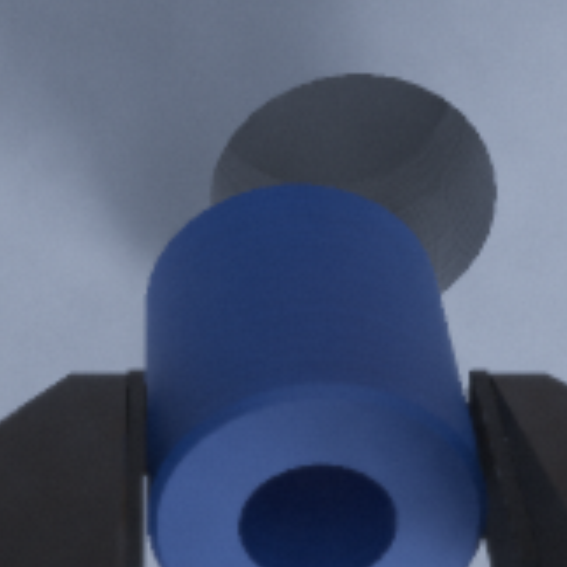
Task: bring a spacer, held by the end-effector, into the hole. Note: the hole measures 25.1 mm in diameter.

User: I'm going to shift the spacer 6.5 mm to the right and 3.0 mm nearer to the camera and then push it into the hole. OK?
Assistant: No. Swing the spacer's tail end 3° nearer to the camera, pivoting on its leading end. Then make that move, and push it straight in.
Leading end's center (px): (291, 307)
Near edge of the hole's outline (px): (333, 75)
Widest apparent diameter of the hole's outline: 288 px
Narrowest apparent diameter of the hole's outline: 247 px
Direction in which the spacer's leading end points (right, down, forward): [-0.01, -0.48, 0.88]
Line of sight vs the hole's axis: 30°
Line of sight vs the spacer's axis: 37°
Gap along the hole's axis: 10.2 mm
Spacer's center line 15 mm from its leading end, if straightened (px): (304, 416)
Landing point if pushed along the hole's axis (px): (283, 243)
